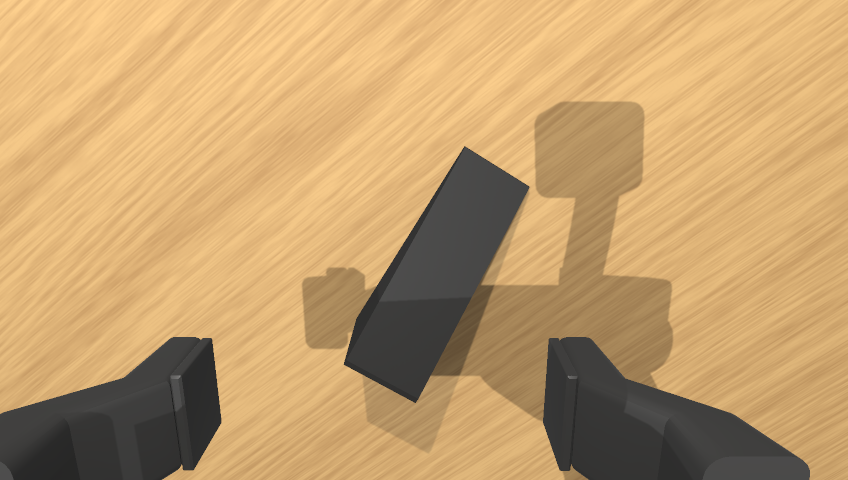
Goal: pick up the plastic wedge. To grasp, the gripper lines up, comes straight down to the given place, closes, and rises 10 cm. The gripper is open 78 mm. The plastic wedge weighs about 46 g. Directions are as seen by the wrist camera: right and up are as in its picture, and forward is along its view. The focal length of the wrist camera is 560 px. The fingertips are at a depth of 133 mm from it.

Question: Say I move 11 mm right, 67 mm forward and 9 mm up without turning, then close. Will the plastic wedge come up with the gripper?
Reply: No

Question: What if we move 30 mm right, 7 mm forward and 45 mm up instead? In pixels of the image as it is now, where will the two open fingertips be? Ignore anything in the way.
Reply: [348, 193] and [658, 193]

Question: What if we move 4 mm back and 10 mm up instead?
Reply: [211, 339] and [548, 340]

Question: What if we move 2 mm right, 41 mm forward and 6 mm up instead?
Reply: [273, 328] and [523, 328]

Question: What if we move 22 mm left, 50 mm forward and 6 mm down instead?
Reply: [205, 361] and [443, 361]
